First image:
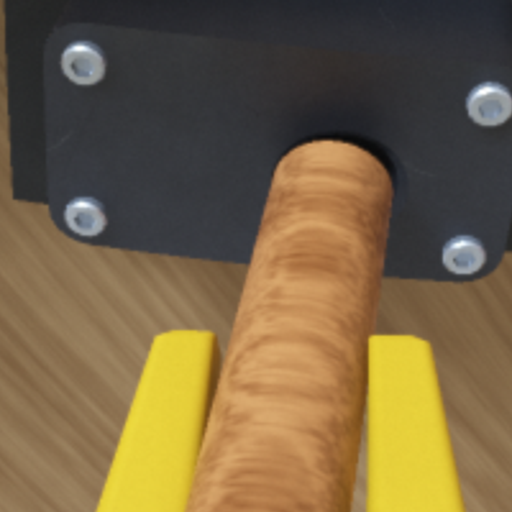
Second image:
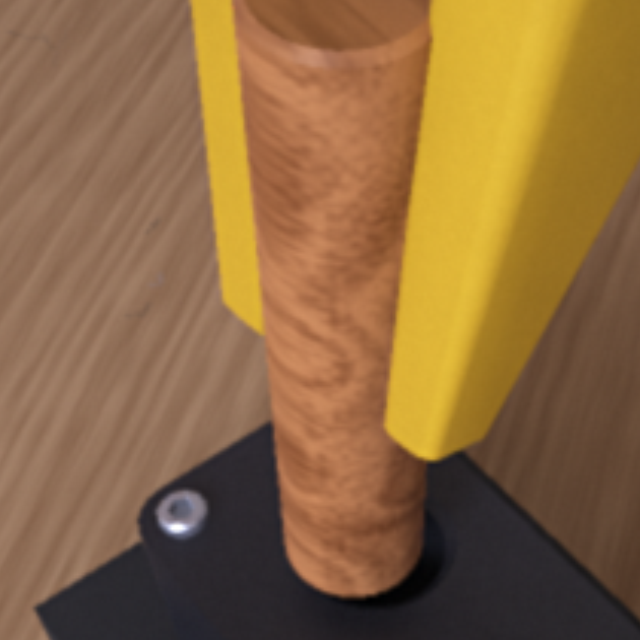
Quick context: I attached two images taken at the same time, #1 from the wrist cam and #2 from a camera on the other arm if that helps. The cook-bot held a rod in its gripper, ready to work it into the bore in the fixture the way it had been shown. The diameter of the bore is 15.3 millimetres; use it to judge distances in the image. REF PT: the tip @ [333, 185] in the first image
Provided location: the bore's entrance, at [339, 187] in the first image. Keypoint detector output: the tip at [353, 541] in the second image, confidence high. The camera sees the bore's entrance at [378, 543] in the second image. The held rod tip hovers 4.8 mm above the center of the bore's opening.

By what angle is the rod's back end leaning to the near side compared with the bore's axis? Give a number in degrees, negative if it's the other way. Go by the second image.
3
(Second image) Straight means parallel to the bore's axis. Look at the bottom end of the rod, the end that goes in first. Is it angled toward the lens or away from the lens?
away
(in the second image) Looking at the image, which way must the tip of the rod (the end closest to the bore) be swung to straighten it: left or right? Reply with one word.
right
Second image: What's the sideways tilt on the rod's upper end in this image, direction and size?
Right, 4°
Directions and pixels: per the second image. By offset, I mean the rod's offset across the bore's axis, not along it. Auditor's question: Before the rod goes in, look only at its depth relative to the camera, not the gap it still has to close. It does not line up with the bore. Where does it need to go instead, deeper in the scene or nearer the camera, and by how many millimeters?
Deeper in the scene, 3 mm
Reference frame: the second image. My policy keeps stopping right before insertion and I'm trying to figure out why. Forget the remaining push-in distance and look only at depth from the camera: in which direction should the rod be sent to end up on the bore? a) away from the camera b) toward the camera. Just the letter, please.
a
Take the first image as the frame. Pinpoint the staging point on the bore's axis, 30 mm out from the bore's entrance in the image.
[330, 342]
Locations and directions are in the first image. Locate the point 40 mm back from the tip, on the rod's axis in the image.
[286, 420]
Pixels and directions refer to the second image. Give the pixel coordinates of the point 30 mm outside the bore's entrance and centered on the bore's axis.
[355, 366]
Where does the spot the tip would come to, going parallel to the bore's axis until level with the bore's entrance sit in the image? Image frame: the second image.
[357, 565]
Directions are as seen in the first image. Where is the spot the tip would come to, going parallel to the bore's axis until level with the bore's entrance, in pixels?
[334, 164]
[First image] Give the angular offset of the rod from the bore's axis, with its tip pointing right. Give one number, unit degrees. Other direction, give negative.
4
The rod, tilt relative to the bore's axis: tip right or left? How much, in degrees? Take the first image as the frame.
right, 4°
